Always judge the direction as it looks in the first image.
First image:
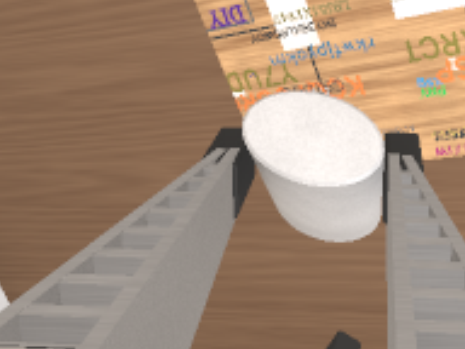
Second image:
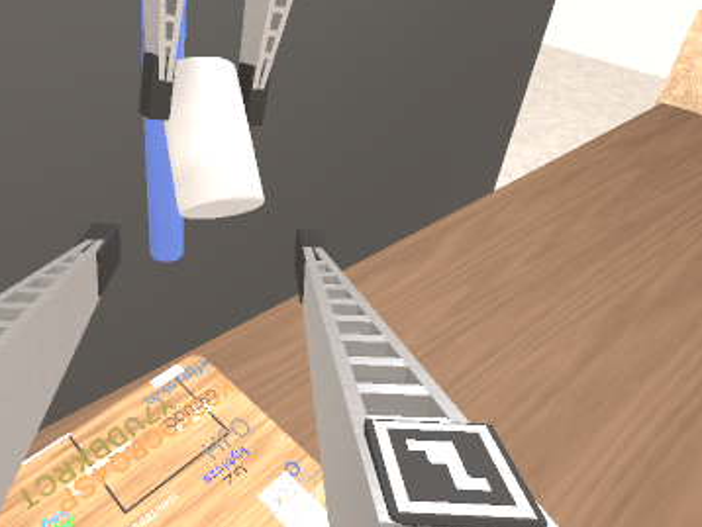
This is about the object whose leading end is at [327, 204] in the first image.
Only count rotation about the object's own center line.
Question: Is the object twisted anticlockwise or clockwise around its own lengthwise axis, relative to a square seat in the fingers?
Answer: Clockwise
